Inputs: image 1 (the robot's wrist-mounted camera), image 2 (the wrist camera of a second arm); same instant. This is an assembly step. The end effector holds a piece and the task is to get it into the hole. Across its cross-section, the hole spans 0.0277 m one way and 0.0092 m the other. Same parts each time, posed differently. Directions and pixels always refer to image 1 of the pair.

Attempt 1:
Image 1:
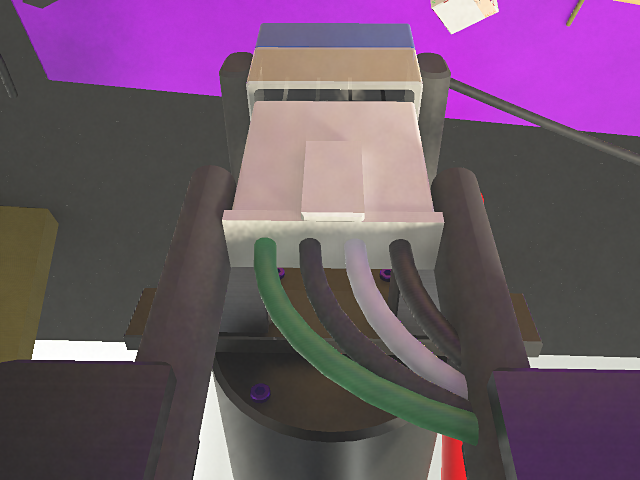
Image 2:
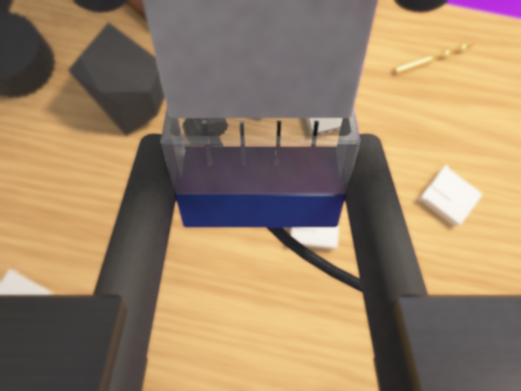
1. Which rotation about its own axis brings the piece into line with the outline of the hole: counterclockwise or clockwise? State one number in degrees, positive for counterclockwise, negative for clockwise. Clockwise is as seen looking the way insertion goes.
0
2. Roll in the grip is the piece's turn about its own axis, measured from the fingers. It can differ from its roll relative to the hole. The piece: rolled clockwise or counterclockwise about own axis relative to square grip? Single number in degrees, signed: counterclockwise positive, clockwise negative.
0
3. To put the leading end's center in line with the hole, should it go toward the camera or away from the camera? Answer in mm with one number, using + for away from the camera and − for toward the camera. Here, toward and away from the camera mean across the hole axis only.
0
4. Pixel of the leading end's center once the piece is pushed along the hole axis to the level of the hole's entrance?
(333, 112)

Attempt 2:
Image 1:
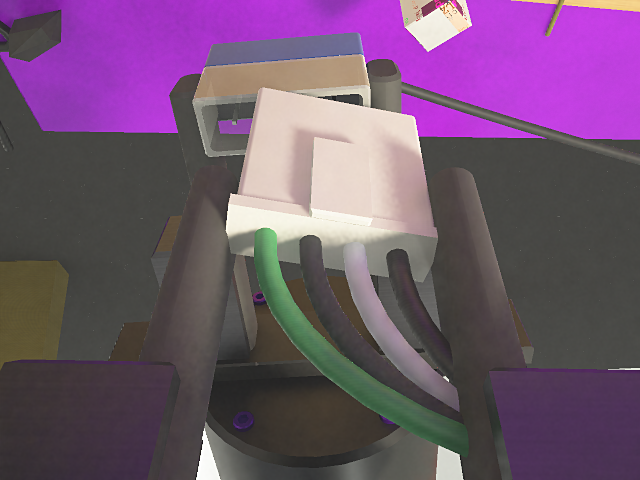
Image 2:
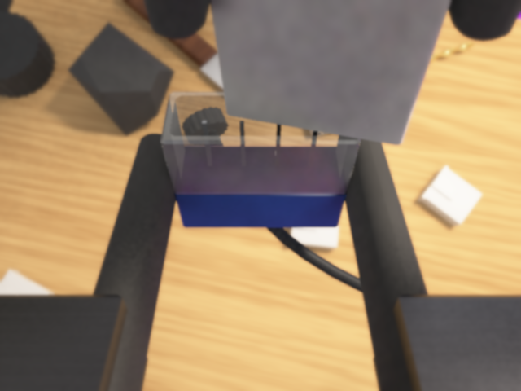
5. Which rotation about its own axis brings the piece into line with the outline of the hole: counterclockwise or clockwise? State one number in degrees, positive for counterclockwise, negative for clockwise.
+16
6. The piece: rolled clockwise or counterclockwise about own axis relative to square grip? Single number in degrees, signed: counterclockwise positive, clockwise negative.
-12
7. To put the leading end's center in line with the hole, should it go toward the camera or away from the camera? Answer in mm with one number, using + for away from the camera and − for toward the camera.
+1
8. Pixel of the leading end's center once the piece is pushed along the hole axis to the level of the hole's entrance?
(333, 120)

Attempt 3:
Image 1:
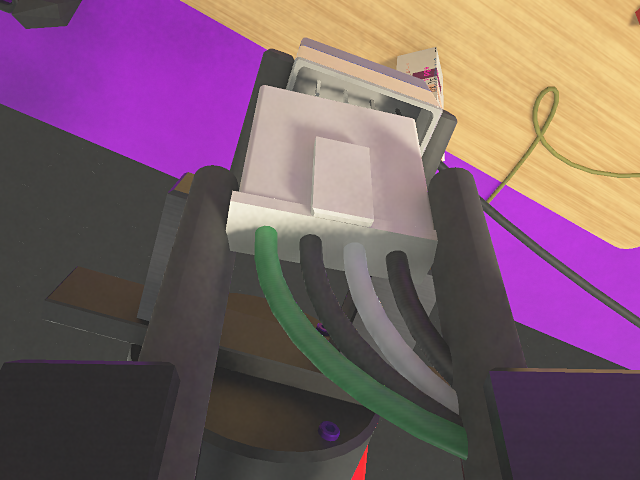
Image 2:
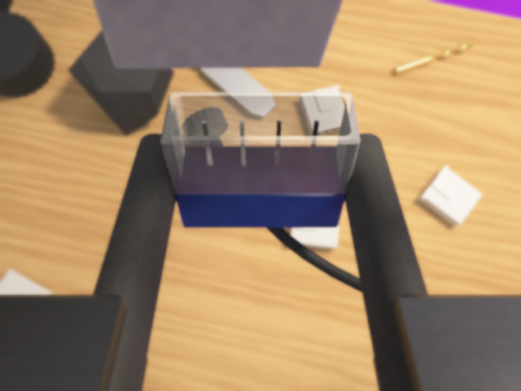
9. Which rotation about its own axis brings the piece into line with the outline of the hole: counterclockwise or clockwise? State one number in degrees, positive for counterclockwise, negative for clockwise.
-5
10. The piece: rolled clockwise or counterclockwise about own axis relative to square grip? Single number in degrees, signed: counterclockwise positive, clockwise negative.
-14
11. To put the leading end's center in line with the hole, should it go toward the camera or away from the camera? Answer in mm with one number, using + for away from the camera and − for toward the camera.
+2
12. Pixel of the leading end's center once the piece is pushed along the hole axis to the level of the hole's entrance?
(334, 102)

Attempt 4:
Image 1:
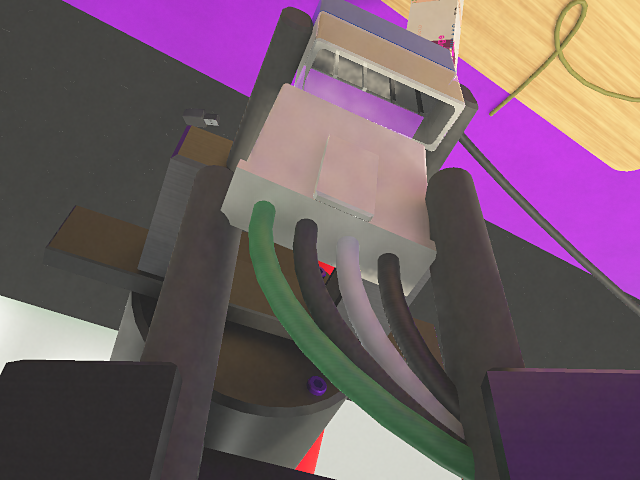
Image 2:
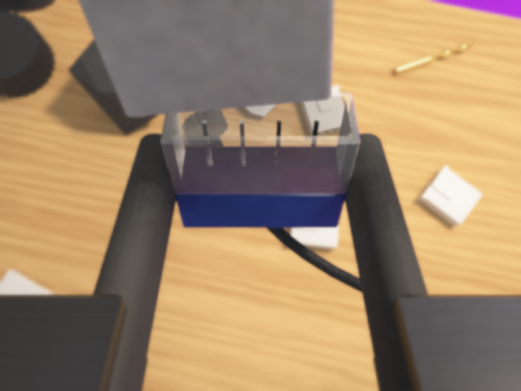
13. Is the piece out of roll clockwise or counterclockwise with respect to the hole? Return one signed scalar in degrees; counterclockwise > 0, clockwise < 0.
+1
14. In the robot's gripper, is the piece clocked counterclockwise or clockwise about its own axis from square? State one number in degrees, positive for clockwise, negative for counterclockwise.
+23
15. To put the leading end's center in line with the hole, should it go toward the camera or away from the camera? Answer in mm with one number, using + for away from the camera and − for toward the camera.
-2
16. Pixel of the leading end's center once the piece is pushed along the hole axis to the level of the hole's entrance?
(347, 110)
